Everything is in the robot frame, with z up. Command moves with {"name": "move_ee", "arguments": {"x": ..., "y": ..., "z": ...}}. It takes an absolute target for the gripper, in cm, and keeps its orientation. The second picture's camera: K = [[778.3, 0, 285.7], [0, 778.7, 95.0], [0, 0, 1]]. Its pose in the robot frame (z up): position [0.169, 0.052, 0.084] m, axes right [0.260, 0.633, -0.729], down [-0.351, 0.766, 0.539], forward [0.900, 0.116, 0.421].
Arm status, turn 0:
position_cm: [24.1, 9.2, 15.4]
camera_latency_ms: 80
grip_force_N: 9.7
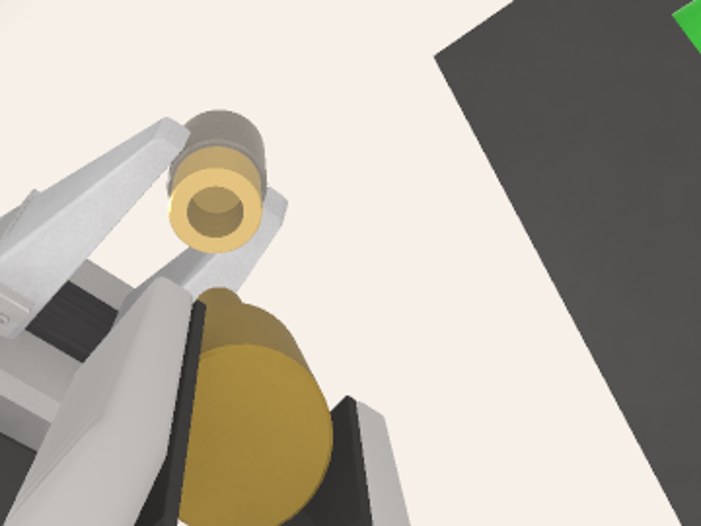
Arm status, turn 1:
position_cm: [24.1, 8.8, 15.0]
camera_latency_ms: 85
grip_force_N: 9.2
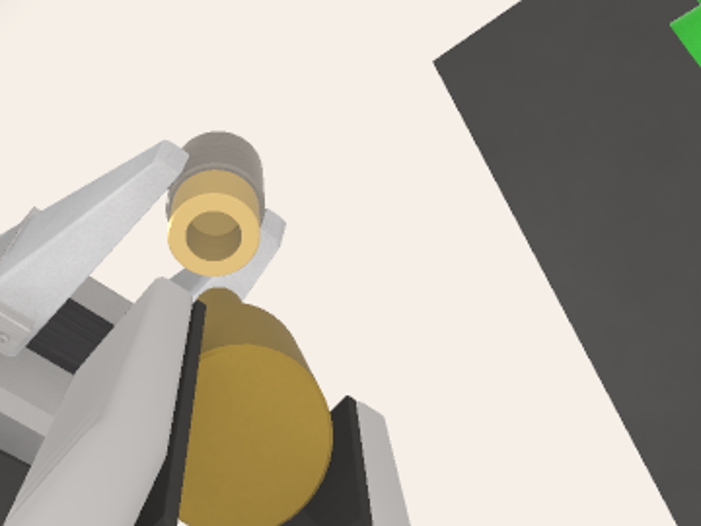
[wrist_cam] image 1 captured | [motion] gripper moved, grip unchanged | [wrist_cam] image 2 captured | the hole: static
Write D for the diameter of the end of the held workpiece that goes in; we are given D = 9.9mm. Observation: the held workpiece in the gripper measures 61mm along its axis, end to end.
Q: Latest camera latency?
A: 85 ms

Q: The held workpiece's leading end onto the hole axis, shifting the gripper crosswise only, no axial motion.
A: {"name": "move_ee", "arguments": {"x": 24.1, "y": 8.6, "z": 15.1}}
